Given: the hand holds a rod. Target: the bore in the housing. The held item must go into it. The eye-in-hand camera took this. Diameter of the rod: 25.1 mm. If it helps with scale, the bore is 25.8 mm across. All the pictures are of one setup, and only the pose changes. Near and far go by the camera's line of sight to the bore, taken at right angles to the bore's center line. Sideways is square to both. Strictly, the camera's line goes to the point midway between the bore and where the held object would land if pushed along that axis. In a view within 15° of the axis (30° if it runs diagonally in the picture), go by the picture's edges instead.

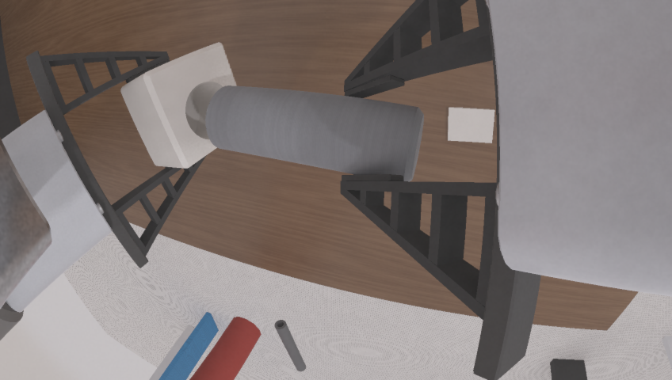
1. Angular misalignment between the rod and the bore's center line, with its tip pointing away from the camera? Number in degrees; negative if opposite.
-15
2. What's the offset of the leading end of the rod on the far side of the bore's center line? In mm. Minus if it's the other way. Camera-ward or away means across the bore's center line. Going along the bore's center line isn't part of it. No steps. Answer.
-4.5
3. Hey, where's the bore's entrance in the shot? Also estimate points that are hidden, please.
(210, 110)

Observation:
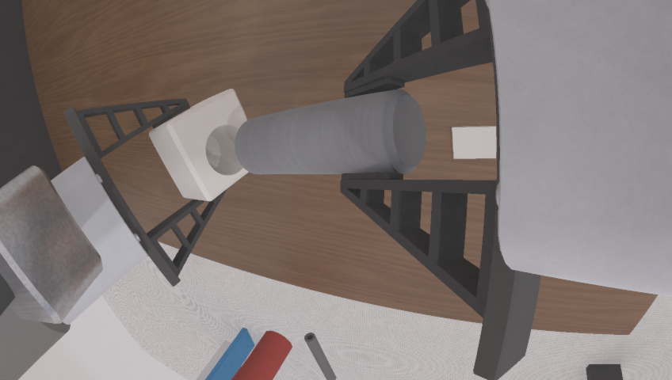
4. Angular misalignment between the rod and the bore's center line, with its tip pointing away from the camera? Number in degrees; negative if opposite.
0
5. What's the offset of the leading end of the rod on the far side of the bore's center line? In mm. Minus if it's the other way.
0.0
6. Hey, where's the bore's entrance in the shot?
(228, 149)

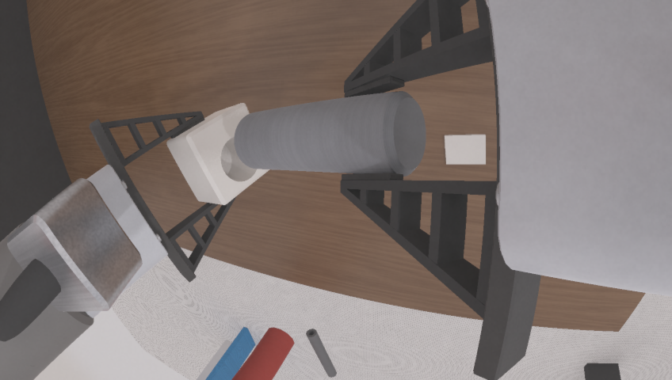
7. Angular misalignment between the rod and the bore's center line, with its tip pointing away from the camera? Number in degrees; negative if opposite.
0
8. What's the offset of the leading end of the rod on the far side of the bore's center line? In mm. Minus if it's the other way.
-14.4
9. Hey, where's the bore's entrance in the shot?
(240, 158)

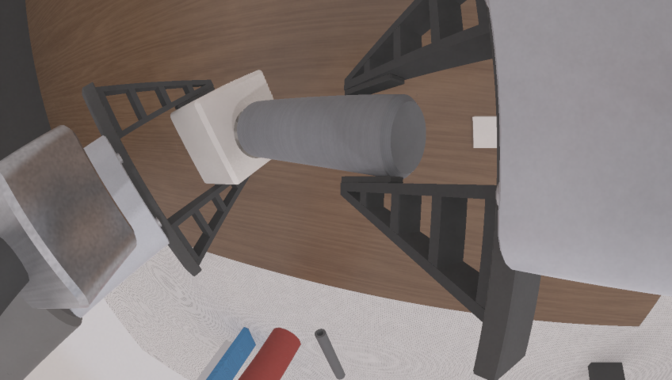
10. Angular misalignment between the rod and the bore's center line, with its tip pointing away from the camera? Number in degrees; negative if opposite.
+3
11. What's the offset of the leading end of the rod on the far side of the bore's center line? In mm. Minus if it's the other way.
-6.7
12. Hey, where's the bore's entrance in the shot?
(256, 131)

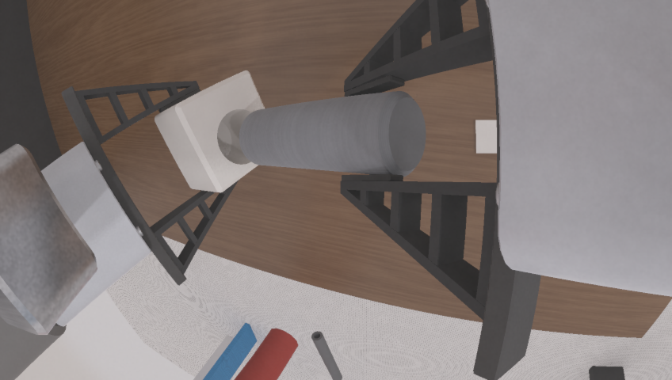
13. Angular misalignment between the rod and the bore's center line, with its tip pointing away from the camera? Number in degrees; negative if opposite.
+2
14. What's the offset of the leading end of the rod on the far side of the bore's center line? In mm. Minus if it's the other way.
+4.8
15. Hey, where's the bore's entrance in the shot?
(241, 136)

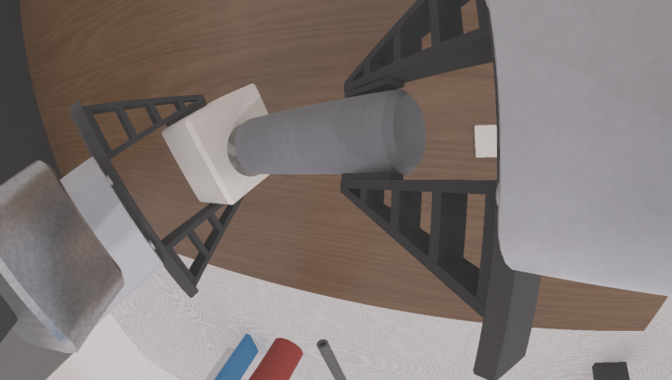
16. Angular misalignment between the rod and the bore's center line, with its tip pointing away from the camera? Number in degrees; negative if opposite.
0
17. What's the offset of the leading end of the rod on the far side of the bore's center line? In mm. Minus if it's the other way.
-2.5
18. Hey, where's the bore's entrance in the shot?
(250, 149)

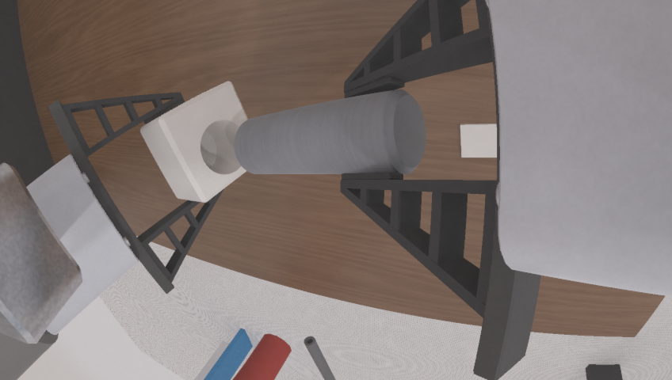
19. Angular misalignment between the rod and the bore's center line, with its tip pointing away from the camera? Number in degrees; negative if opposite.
0
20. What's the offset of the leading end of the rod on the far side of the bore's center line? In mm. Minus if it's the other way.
+6.7
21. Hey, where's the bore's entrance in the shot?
(224, 147)

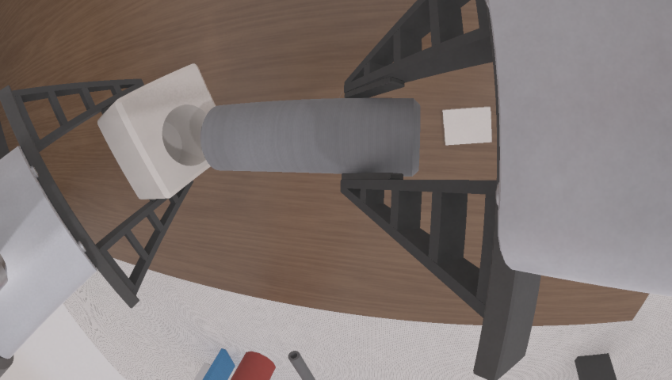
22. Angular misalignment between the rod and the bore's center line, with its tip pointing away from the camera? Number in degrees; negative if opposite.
-18
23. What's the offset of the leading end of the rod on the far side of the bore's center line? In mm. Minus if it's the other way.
+3.2
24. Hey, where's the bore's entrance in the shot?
(189, 134)
